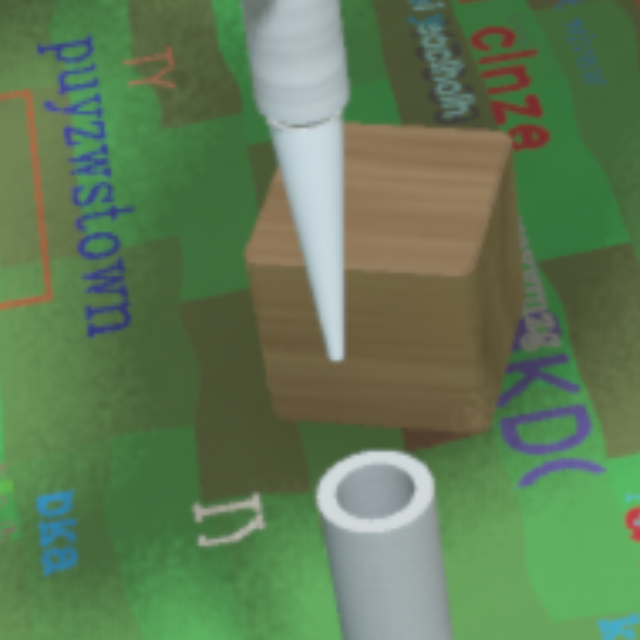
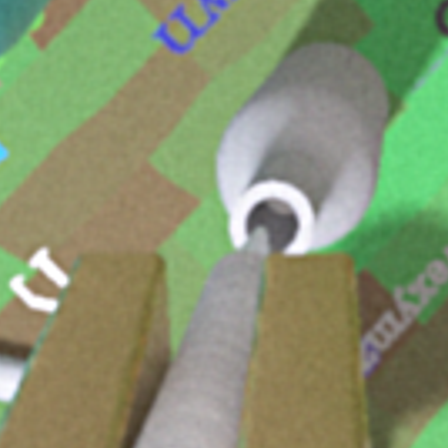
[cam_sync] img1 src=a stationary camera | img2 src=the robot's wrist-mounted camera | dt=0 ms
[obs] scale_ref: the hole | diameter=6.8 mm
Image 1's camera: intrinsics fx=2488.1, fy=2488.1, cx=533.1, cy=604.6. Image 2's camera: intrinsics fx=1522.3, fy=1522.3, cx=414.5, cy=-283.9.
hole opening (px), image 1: [375, 491]
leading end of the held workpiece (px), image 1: [336, 356]
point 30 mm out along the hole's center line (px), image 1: [332, 209]
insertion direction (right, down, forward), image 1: [0.06, 0.68, 0.73]
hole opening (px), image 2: [272, 225]
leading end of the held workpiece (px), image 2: [261, 232]
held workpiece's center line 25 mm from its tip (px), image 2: [243, 288]
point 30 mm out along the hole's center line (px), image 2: [244, 287]
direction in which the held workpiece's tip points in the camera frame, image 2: [-0.03, 0.12, 0.99]
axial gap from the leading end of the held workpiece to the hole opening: 14.1 mm
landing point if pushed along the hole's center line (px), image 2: [272, 207]
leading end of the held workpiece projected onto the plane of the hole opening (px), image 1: [356, 481]
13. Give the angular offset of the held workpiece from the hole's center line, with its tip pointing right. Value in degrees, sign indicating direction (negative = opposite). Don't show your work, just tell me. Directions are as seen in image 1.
-1
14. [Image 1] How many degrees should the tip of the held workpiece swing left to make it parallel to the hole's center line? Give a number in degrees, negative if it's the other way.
-1
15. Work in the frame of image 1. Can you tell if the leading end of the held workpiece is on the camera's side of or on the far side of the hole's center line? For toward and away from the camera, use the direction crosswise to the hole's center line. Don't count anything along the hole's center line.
far side
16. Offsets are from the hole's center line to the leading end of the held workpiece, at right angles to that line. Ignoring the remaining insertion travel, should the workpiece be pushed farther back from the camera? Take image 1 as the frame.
No.
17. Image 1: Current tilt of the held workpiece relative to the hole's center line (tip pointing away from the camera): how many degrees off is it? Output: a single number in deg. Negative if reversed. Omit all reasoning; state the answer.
-1
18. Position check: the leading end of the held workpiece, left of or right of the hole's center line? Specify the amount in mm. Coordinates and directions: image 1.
1.5 mm left
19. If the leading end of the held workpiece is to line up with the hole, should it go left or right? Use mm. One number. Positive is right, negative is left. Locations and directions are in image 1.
1.5
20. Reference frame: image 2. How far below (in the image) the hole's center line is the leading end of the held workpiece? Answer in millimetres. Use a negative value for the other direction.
-2.1
